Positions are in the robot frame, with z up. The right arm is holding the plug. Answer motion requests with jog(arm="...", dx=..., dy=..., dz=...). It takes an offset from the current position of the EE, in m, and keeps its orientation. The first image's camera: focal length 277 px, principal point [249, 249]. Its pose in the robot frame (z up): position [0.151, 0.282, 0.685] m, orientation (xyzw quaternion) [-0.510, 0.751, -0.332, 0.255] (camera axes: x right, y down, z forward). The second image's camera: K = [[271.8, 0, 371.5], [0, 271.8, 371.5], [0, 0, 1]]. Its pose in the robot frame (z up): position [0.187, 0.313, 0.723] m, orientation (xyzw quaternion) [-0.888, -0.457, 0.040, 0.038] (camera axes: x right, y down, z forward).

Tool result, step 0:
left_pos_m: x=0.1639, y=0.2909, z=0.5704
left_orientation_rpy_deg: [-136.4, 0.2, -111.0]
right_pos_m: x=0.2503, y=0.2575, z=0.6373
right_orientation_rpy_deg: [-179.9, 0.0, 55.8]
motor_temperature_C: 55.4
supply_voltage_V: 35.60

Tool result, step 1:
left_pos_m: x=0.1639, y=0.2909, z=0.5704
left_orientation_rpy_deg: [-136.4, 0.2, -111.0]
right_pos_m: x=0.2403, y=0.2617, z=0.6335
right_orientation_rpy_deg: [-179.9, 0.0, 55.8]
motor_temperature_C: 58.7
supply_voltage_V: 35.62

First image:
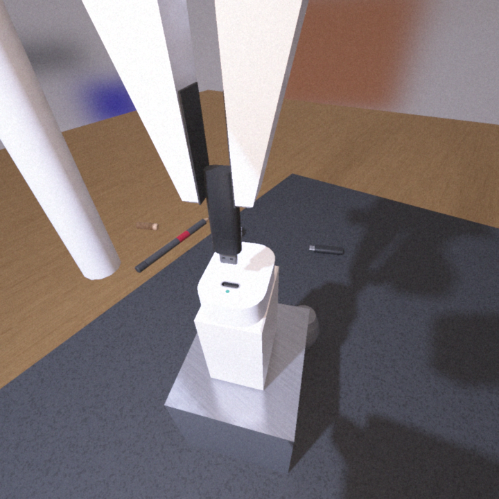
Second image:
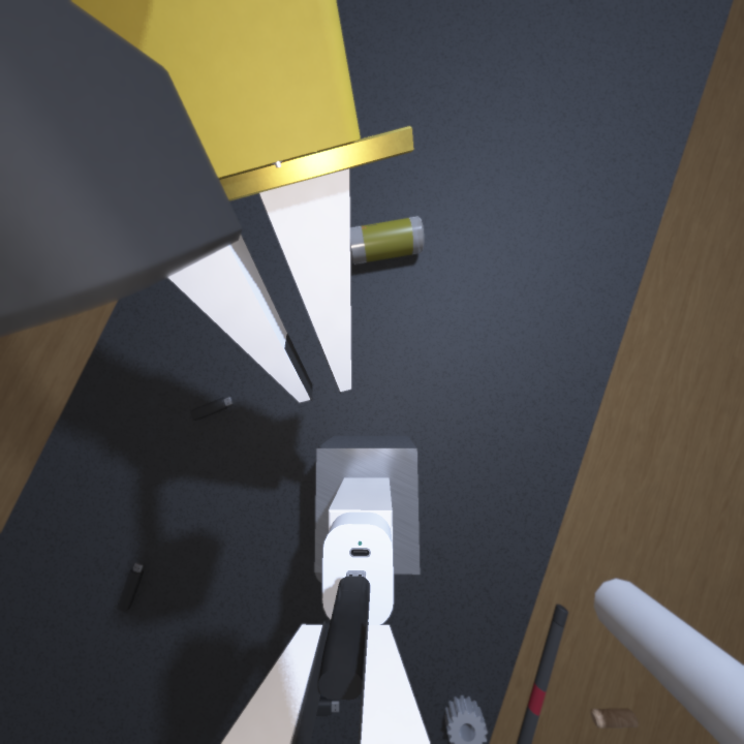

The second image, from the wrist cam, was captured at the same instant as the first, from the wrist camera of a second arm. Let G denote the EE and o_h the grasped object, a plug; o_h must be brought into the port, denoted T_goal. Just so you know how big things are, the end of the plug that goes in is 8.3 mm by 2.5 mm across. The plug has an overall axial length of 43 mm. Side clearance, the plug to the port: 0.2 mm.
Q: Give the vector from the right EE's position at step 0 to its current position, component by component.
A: x=-0.0100, y=0.0042, z=-0.0038
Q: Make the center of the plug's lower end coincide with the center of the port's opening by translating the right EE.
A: jog(arm="right", dx=-0.0003, dy=0.0008, dz=-0.0140)
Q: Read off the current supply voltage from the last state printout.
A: 35.62 V
